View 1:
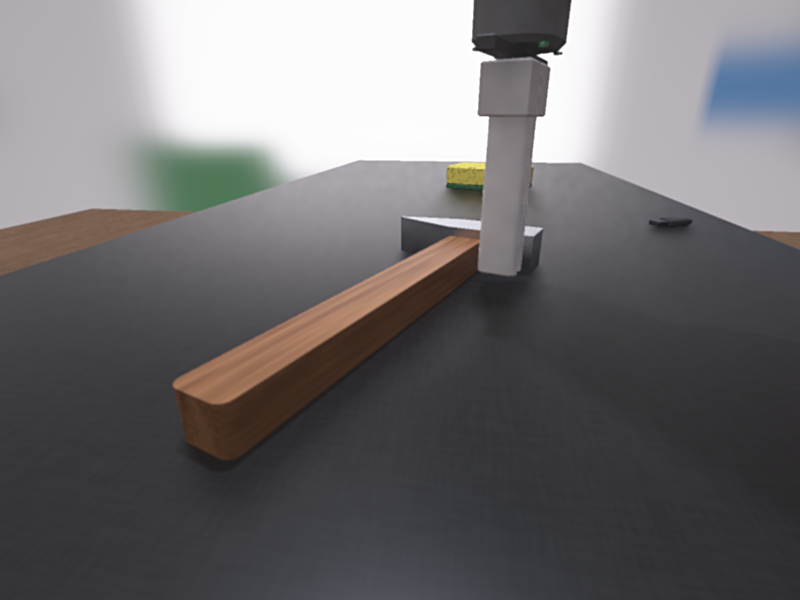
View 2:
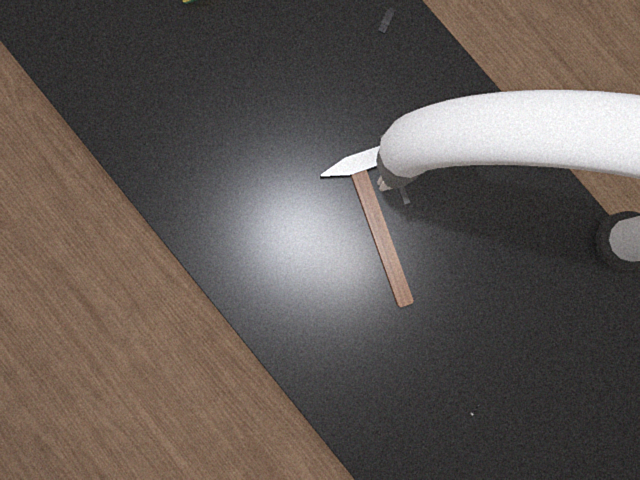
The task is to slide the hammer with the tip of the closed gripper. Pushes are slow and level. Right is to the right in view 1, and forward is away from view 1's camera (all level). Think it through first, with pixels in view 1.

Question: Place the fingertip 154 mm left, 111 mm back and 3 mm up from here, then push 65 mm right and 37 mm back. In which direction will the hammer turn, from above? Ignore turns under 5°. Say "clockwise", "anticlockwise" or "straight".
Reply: Center of mass: (469, 249)
Path: (144, 360) to (300, 423)
Looking along the push, its line passes 200 mm right of the center of mass.
Pushing on the right turns it counterclockwise.
Answer: anticlockwise
